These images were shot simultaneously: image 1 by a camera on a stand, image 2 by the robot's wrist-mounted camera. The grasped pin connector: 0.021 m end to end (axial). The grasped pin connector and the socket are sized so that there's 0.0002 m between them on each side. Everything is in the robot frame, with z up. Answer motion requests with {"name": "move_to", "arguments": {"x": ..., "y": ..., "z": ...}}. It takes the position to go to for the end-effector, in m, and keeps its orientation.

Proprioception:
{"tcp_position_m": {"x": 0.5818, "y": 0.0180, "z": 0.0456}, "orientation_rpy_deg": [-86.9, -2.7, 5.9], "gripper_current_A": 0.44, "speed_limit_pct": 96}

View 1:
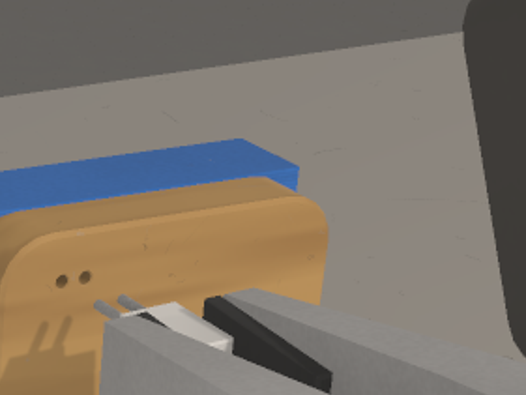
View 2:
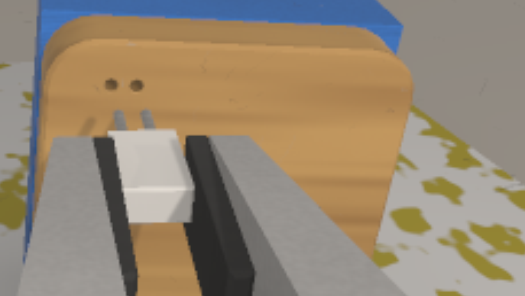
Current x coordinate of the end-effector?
0.5818
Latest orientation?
[-86.9, -2.7, 5.9]
